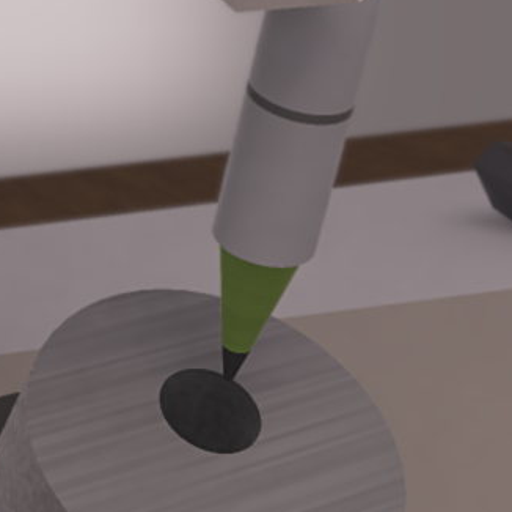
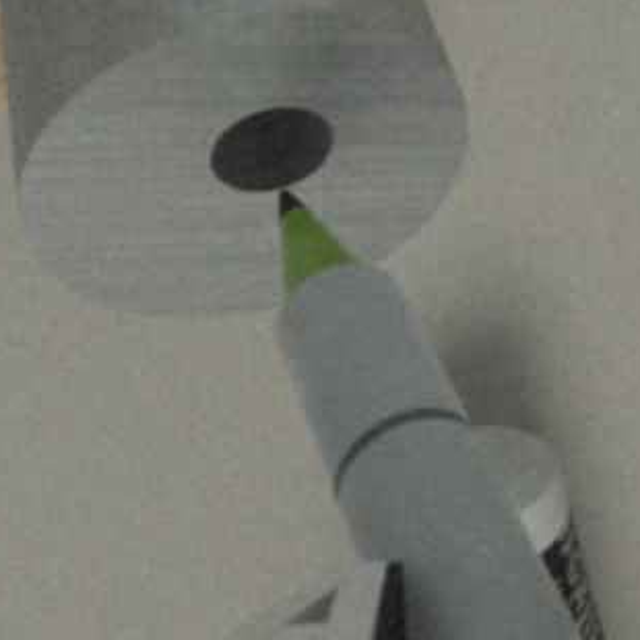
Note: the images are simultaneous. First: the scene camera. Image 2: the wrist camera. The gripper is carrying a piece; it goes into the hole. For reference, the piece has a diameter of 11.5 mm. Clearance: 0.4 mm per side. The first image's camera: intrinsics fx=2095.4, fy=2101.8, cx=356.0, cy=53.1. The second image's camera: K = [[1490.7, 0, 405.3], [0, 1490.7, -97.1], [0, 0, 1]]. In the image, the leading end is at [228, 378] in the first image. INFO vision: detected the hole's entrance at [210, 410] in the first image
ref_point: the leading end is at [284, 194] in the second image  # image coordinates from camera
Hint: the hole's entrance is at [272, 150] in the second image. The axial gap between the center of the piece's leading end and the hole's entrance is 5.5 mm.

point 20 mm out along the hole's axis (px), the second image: [318, 321]

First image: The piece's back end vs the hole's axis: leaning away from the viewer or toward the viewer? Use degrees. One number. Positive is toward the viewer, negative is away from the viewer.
-9

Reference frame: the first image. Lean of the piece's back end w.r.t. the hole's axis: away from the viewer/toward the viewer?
away
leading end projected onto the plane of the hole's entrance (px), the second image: [272, 150]
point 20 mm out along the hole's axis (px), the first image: [276, 290]
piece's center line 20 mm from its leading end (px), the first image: [267, 224]
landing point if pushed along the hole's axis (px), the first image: [210, 410]

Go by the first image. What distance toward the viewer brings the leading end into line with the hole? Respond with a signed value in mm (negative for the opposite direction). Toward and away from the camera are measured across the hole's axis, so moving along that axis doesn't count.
0.0

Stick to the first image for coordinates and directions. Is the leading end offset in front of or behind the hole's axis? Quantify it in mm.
0.0 mm
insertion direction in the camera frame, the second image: [-0.27, -0.63, 0.73]
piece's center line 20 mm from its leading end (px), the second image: [346, 332]

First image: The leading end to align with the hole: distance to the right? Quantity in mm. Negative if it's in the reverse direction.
0.0
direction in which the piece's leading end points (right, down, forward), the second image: [-0.33, -0.41, 0.85]

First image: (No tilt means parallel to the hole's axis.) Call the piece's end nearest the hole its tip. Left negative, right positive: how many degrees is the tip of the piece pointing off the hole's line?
12°

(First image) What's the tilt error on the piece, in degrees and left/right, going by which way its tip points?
12° right

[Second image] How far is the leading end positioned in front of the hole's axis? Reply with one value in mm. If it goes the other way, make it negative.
0.0
